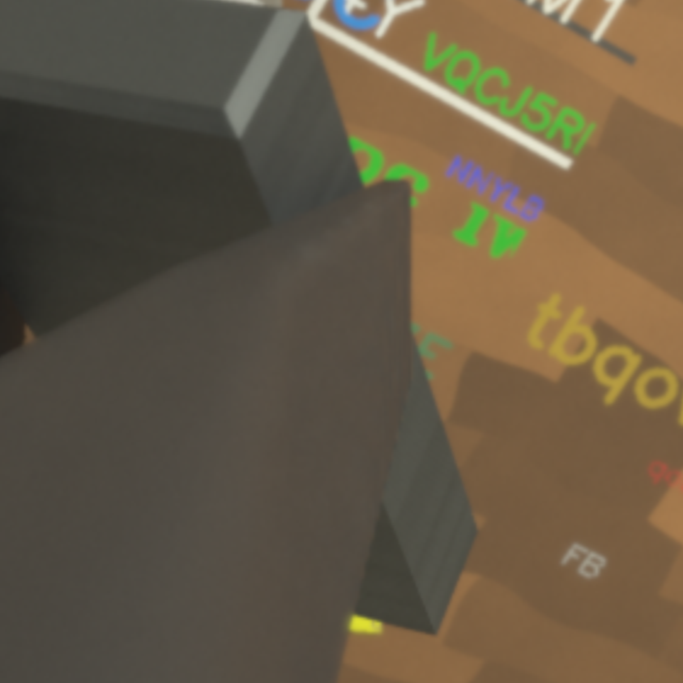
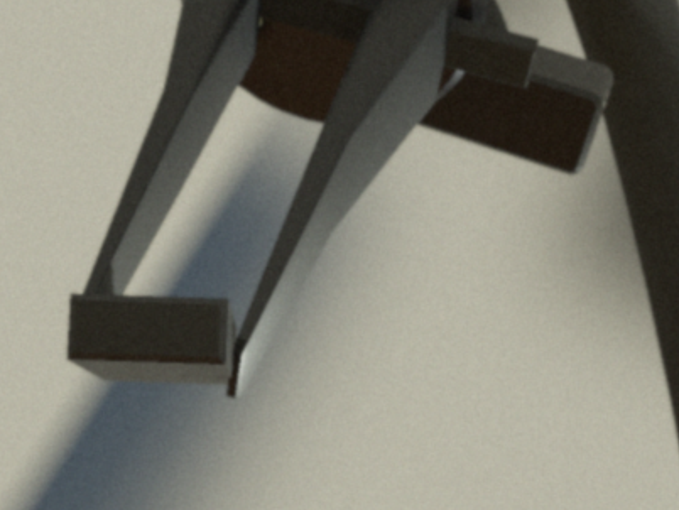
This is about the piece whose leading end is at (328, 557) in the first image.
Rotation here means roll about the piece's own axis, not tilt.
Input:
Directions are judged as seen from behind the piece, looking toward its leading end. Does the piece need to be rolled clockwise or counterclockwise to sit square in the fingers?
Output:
counterclockwise
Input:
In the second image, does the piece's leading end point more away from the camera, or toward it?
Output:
toward
